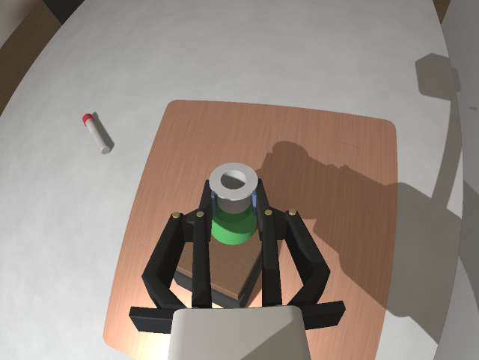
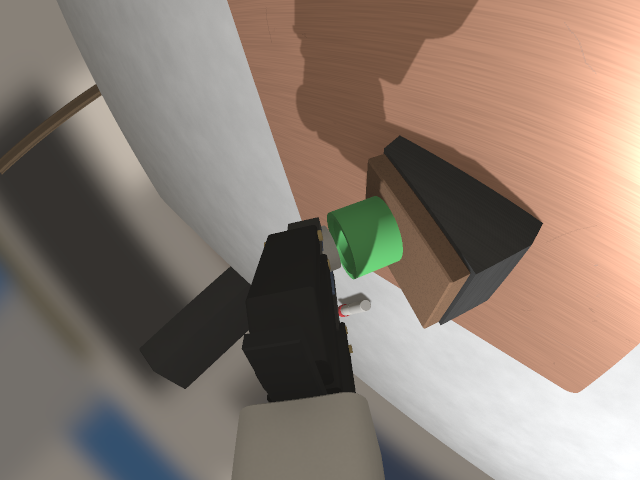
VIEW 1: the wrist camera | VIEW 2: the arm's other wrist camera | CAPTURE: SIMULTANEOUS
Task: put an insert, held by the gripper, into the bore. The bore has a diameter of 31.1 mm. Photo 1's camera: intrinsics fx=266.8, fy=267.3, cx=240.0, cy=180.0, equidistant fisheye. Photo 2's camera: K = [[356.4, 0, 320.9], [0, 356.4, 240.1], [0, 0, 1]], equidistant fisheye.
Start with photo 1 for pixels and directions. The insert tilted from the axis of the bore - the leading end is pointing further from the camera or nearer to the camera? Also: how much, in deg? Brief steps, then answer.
If it were straight, the insert would be seen about 38° from end-on
It's seen about 38° from end-on
Its rear end leans 38 - 38 = 0°
=> 0°

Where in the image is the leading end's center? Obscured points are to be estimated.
(234, 200)

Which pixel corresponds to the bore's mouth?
(231, 204)

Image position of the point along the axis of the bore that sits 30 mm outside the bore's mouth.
(230, 179)

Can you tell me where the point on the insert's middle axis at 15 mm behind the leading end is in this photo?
(233, 187)

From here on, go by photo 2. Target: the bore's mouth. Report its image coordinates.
(340, 246)

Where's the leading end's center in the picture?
(331, 246)

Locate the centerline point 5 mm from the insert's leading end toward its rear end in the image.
(323, 249)

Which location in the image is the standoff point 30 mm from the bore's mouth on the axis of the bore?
(292, 264)

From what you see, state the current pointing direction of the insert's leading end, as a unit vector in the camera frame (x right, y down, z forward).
[0.92, -0.35, 0.17]

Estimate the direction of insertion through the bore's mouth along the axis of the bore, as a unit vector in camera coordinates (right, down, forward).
[0.92, -0.35, 0.17]

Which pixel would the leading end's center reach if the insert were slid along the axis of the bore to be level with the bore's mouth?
(340, 243)

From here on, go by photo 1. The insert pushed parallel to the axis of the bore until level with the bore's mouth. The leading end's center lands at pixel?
(234, 204)

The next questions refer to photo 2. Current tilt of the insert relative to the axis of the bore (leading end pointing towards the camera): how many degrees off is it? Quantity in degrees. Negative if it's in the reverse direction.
0
